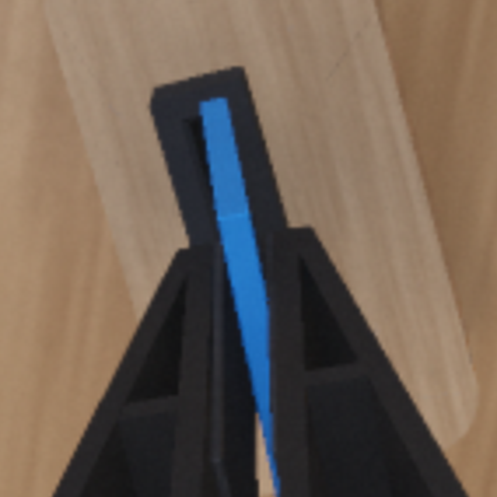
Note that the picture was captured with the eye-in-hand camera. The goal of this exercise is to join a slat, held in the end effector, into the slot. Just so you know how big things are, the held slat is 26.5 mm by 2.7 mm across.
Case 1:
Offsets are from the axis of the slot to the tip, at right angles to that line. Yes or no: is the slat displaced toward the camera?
Yes
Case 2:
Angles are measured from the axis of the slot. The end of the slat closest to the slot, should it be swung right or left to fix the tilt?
It should be swung right.
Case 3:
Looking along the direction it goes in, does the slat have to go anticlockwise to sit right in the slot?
Yes
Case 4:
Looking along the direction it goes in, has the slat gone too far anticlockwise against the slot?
No
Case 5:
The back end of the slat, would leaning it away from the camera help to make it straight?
Yes
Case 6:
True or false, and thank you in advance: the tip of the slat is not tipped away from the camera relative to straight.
False
